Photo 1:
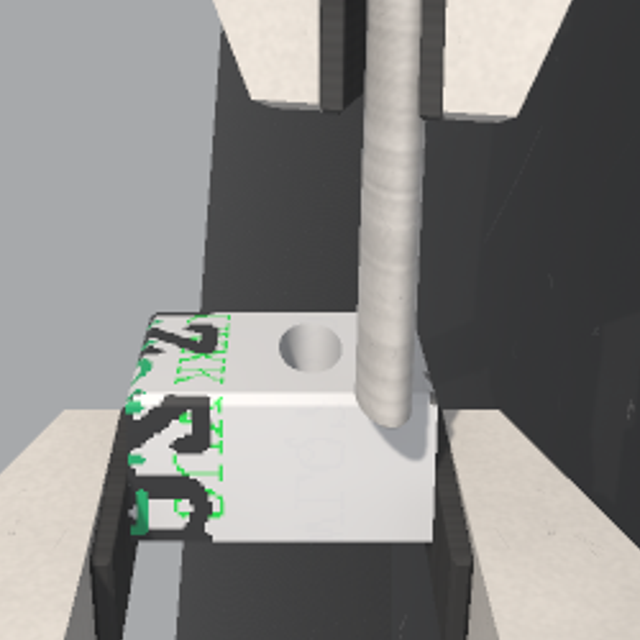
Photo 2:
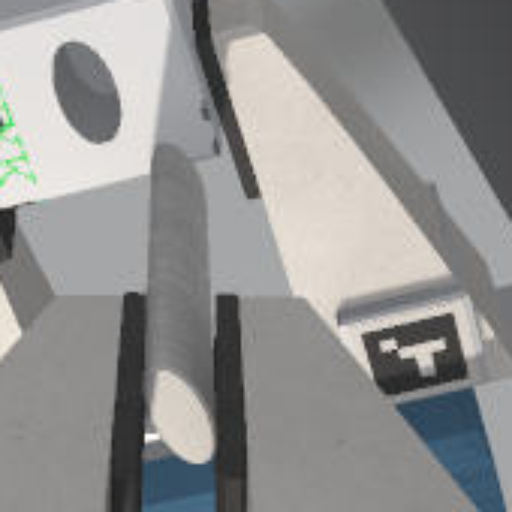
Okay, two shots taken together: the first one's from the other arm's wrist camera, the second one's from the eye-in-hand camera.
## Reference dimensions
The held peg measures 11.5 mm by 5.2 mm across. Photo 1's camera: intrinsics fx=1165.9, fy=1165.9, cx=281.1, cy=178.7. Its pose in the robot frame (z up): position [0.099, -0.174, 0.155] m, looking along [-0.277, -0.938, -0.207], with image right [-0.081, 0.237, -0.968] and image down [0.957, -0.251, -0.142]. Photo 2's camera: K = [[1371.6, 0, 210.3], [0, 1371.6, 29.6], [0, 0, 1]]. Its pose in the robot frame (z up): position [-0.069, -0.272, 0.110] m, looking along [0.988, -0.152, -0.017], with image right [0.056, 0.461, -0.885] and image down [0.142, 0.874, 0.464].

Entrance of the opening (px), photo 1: (310, 346)
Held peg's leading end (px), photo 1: (382, 402)
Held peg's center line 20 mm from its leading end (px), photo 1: (390, 204)
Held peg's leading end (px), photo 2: (179, 183)
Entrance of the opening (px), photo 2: (86, 93)
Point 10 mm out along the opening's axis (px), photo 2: (79, 135)
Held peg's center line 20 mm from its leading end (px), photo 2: (179, 282)
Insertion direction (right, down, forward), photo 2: [-0.01, -0.40, 0.92]
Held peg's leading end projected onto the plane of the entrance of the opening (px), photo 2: (179, 182)
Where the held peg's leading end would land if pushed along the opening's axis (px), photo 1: (382, 404)
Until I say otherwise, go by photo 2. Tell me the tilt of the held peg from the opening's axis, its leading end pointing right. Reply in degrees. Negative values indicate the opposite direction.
-1
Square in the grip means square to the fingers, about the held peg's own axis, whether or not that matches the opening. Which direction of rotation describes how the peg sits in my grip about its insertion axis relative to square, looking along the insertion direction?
Counterclockwise
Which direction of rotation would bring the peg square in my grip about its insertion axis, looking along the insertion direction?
Clockwise
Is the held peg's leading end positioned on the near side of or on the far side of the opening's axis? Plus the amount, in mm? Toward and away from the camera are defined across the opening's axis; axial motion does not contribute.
10.3 mm to the far side
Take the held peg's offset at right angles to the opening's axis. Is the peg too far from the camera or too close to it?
Too far from the camera, by 10.3 mm.
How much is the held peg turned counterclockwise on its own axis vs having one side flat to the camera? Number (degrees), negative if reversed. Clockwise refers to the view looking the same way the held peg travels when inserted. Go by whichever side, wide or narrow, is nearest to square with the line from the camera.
21
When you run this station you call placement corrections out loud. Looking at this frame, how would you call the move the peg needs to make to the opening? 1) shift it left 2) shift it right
1
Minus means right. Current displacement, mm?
-11.2 mm
